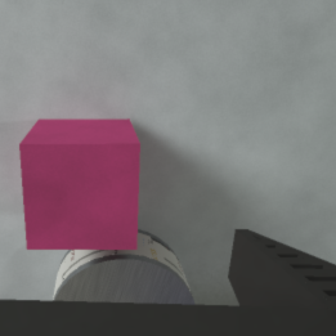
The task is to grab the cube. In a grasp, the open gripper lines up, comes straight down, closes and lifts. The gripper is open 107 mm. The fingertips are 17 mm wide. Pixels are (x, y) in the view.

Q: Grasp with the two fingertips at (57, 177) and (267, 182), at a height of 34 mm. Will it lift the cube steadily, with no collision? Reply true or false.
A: false
